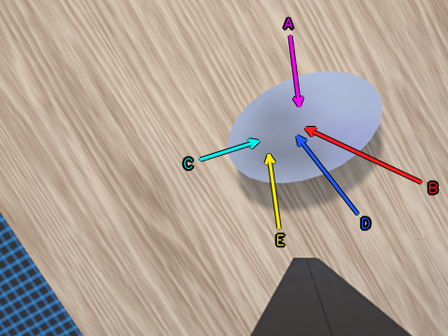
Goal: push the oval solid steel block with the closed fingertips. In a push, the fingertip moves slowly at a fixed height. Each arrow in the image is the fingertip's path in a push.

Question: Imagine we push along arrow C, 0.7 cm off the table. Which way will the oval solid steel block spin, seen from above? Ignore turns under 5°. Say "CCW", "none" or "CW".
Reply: none
